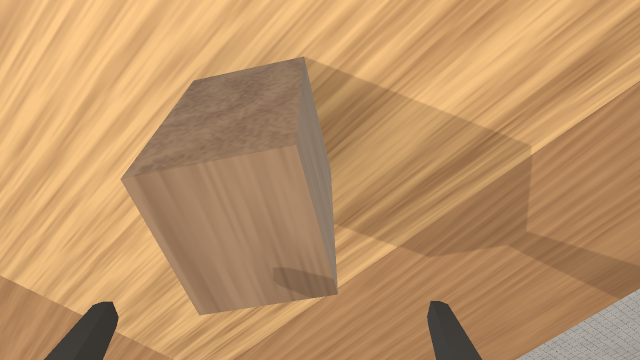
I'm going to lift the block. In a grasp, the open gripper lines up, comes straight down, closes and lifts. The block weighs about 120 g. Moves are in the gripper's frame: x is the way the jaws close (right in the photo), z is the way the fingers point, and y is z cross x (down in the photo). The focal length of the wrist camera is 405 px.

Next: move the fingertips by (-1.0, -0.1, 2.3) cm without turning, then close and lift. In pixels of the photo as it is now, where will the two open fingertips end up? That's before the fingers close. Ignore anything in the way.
(113, 239) and (374, 238)

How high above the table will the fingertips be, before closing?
7.7 cm

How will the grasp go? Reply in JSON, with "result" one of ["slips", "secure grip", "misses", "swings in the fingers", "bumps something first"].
{"result": "misses"}
